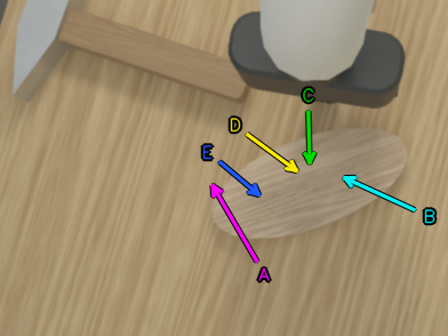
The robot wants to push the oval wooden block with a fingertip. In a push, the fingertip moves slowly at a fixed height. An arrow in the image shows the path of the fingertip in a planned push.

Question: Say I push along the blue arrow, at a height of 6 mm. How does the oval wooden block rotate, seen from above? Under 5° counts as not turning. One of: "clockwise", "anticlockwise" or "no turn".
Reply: anticlockwise
